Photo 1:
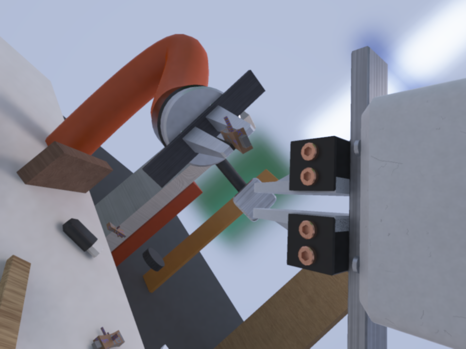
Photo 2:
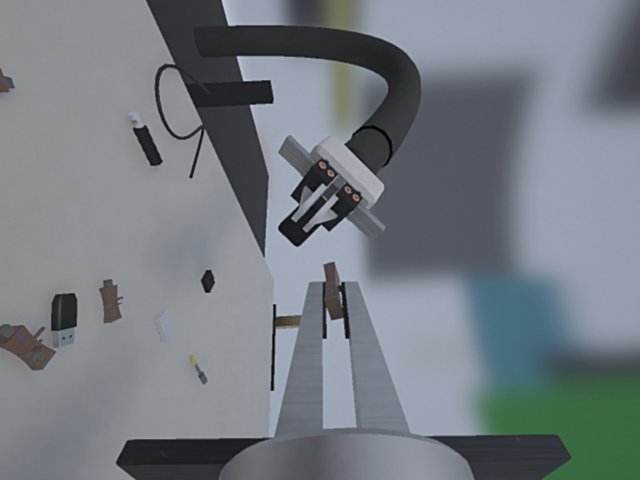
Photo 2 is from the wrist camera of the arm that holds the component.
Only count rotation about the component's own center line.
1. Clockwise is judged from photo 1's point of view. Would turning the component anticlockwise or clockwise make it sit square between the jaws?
Anticlockwise
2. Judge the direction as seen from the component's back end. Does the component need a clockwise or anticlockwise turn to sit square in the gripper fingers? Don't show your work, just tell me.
Clockwise
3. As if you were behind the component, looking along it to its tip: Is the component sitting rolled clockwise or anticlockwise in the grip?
Anticlockwise
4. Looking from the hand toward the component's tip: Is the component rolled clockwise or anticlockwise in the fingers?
Anticlockwise
